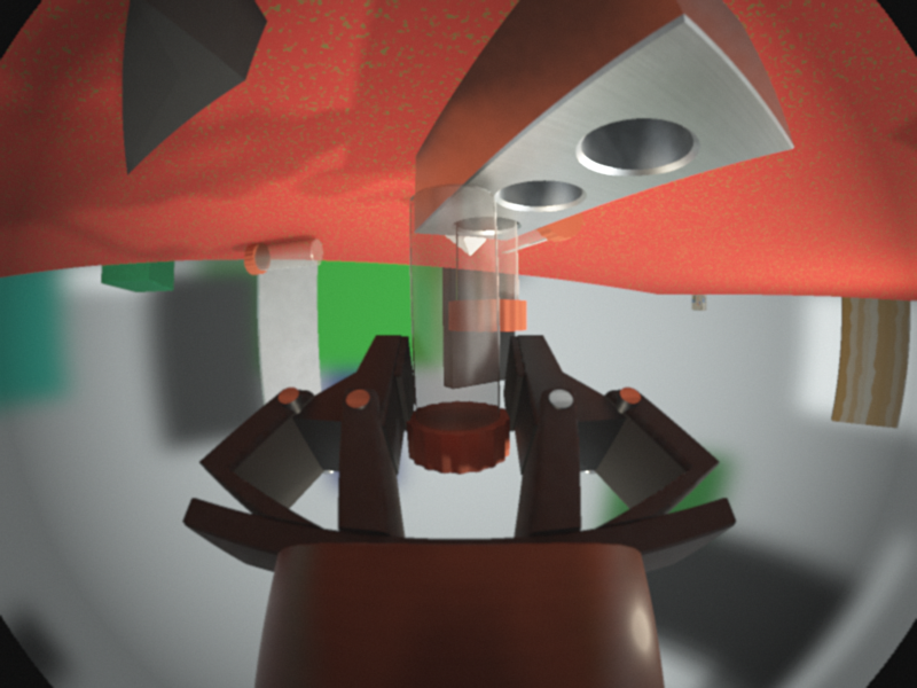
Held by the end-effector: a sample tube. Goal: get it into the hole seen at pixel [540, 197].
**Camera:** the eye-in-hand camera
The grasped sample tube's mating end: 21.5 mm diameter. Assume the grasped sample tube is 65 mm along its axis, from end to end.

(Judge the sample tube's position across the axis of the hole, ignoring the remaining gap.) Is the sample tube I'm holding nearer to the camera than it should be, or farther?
It's nearer than it should be.
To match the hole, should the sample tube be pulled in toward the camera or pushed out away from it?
Pushed out
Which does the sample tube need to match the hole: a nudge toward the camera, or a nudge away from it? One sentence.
It needs a nudge away from the camera.
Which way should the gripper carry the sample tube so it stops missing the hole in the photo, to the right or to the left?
It should carry it to the right.
